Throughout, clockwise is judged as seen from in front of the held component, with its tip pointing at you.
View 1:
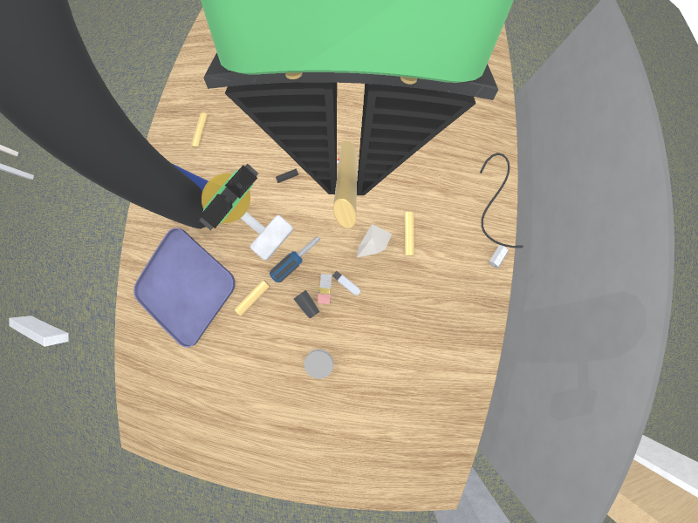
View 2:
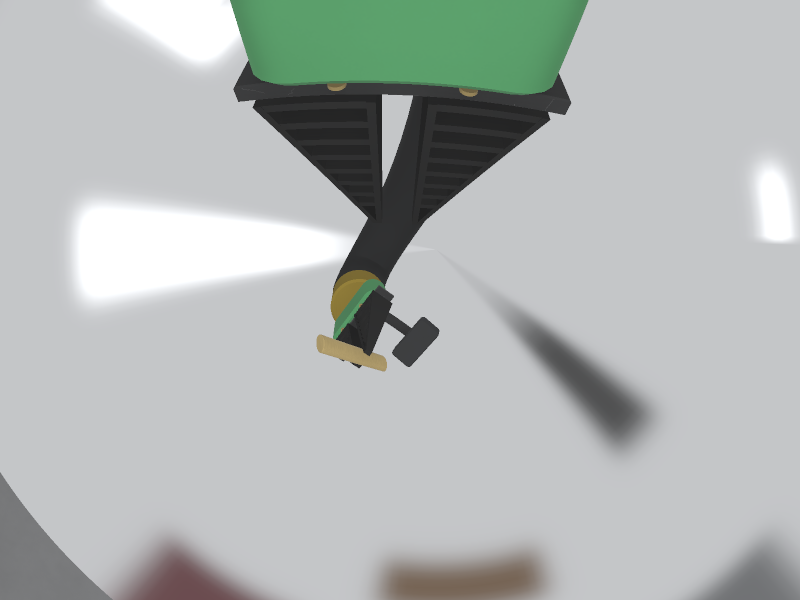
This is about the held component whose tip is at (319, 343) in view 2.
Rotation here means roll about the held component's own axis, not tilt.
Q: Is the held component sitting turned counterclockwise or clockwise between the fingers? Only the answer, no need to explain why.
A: clockwise
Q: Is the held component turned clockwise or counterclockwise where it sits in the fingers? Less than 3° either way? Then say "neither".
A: clockwise
